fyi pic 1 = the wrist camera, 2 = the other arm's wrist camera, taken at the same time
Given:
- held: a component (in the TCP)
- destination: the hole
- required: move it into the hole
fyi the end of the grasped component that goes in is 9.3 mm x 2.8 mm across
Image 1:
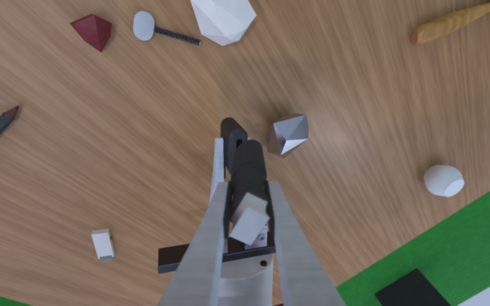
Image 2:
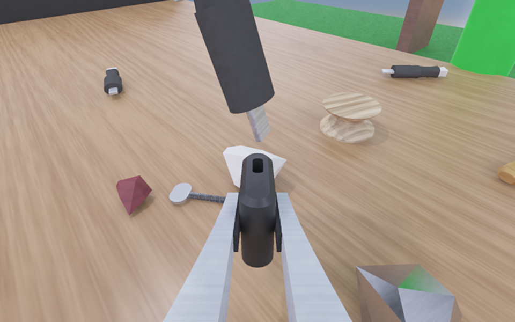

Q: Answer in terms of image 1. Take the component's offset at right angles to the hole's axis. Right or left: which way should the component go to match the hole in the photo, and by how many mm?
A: Left, 2.2 mm

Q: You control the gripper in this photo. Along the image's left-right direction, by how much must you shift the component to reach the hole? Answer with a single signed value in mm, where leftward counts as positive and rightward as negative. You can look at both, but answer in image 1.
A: +2.2 mm

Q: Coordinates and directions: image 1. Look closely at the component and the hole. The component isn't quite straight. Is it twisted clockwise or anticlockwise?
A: clockwise

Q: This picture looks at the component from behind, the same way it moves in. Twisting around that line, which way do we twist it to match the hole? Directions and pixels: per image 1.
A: Counterclockwise.

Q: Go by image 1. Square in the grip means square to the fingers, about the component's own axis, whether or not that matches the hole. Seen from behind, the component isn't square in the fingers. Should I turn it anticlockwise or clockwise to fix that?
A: anticlockwise

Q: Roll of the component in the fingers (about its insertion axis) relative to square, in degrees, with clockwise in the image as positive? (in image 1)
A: 30°

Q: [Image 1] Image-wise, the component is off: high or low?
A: High

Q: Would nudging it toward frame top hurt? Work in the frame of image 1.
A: Yes

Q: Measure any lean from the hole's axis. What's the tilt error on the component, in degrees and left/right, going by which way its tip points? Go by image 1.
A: 17° right

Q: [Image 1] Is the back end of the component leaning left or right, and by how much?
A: Left, 17°
